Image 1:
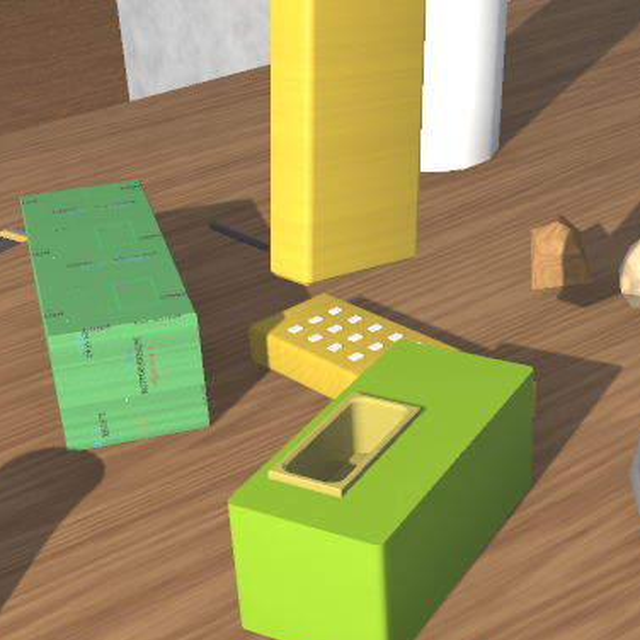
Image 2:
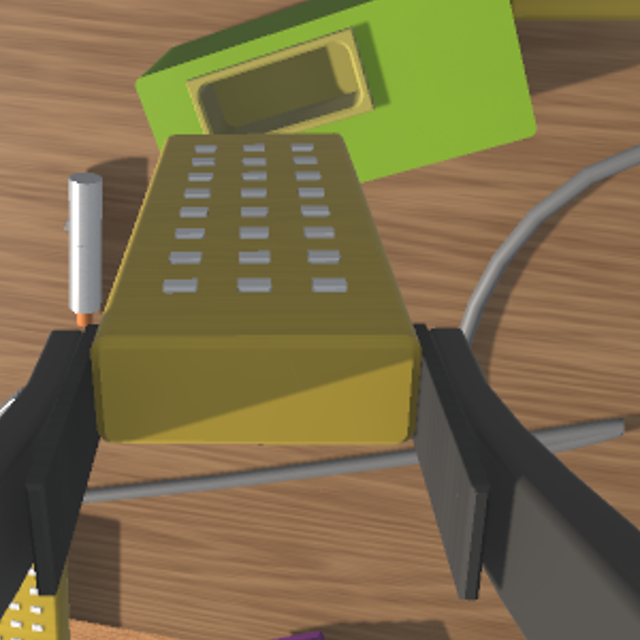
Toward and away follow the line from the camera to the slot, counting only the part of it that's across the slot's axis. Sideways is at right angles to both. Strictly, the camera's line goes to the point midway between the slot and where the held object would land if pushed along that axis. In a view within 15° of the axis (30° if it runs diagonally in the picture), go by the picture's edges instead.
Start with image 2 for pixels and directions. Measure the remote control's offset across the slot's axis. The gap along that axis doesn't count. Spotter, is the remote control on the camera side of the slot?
No
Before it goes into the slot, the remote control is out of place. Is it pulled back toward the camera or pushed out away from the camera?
Pushed out
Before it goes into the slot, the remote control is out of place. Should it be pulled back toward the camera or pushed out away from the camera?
Pulled back
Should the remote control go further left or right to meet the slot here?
left
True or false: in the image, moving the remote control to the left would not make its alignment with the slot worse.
True
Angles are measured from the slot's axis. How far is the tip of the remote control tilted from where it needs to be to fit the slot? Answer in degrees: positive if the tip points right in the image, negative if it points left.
-6.2°
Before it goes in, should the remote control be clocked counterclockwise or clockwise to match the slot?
counterclockwise
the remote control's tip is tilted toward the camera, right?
no
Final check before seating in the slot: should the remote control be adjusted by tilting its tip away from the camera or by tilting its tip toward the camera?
It should be adjusted by tilting its tip 6.3° toward the camera.
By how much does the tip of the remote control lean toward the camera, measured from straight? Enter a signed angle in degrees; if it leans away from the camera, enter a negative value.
-6.3°
